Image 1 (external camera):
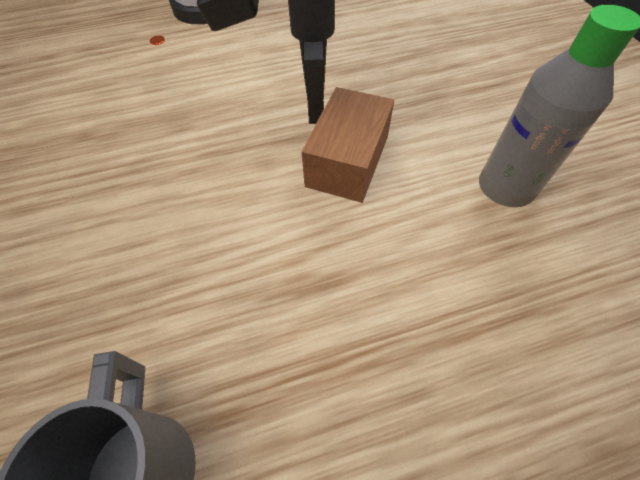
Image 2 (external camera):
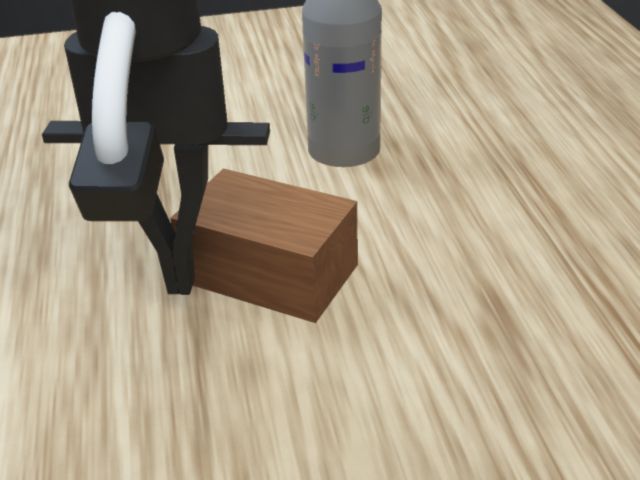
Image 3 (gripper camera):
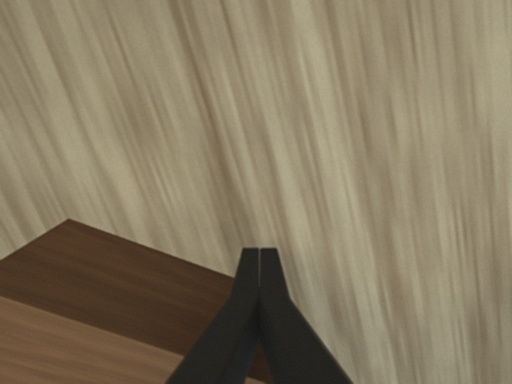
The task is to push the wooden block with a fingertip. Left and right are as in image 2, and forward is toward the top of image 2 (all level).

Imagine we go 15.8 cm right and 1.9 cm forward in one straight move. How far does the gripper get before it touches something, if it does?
About 1.0 cm
